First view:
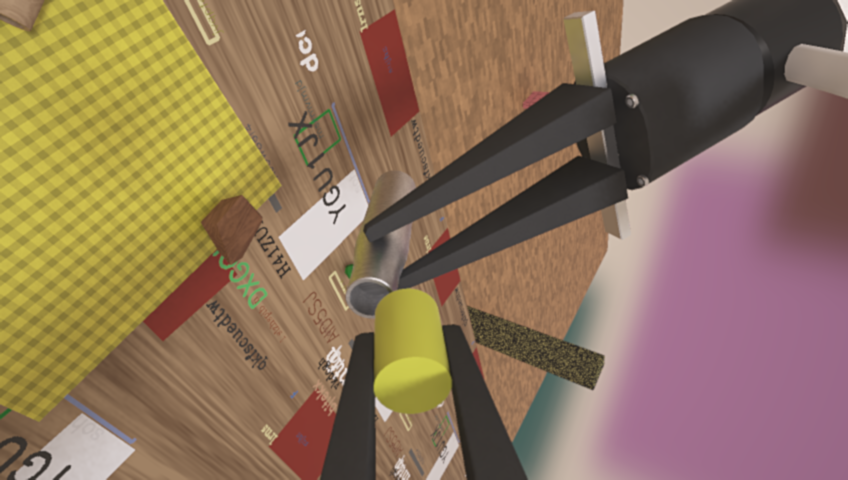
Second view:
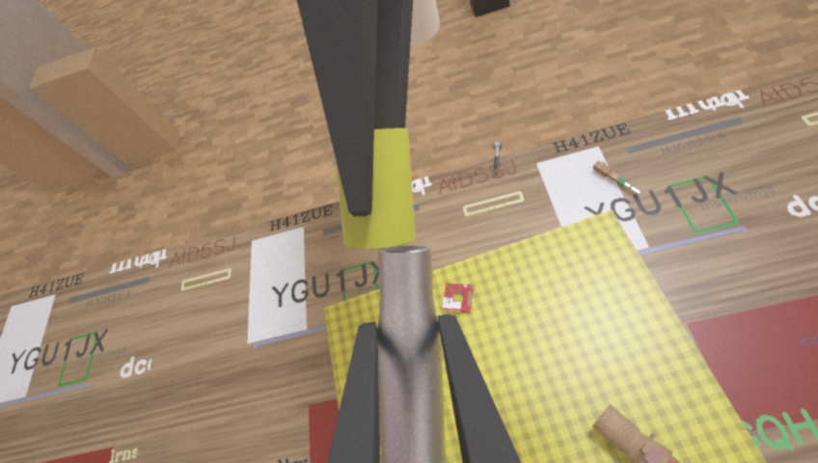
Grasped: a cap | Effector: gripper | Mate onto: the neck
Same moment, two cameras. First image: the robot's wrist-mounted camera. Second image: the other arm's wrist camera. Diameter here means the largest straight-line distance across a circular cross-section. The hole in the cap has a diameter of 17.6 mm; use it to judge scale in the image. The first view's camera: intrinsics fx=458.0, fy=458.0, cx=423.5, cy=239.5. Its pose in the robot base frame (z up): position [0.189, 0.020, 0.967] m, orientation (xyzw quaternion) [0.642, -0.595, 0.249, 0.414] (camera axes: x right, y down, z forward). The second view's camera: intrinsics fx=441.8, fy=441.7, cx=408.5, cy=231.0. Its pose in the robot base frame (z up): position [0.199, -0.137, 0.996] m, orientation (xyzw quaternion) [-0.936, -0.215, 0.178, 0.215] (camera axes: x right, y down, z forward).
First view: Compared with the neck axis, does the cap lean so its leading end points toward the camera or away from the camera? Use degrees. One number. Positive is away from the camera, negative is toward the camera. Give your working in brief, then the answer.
Leading end at [406, 314]
30 mm back along its center line: [412, 382]
If it were straight, that would be at [399, 383]
The difference has a component of 2.3 px toward the camera
At about 2.66 px/mm, that's 2.3 / 2.66 = 0.9 mm
Its tail end leans asin(0.9 / 30) = 2° that way, so its leading end points away from the camera
Answer: 2
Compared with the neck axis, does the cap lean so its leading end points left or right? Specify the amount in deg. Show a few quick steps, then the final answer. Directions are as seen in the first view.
Leading end at [406, 314]
30 mm back along its center line: [412, 382]
If it were straight, that would be at [399, 383]
The difference has a component of 13.0 px right
At about 3.66 px/mm, that's 13.0 / 3.66 = 3.6 mm
Its tail end leans asin(3.6 / 30) = 7° that way, so its leading end points left
Answer: 7° left
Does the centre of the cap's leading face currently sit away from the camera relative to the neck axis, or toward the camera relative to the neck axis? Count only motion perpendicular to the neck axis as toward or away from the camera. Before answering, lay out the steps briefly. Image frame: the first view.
The first view: leading end at [406, 314], neck at [370, 299]
The second view: leading end at [379, 241], neck at [404, 248]
Let g be the gap along the axis, d the offset away from the first view's camera, and s the offset to the right in the first view
s ≈ 12.8 mm
In the first view it looks 2.4 mm out along the axis: 0.61 g + 0.79 d - 0.05 s = 2.4
In the second view it looks 2.4 mm out along the axis: 0.99 g + 0.06 d - 0.1 s = 2.4
Solving: g = 3.7 mm, d = 1.0 mm
Answer: Away
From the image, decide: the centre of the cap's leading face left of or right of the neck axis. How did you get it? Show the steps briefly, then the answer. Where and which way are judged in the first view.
Leading end at [406, 314], neck at [370, 299]
Gap along the axis ≈ 3.6 mm
Pushed straight on, it lands at [407, 307]
Its miss has a component of 38.3 px right
Scale that way ≈ 2.99 px/mm
Offset = 38.3 / 2.99 = 12.8 mm
Answer: Right
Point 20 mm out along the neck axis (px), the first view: [360, 339]
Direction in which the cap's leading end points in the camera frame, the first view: [-0.09, -0.48, 0.88]
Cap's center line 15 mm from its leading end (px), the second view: [375, 190]
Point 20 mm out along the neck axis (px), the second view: [402, 185]
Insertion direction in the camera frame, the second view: [0.04, 1.00, 0.08]
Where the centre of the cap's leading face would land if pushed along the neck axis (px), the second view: [380, 253]
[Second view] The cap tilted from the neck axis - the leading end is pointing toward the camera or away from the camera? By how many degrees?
7° away
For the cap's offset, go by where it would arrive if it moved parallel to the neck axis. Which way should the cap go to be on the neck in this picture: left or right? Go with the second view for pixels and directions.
right
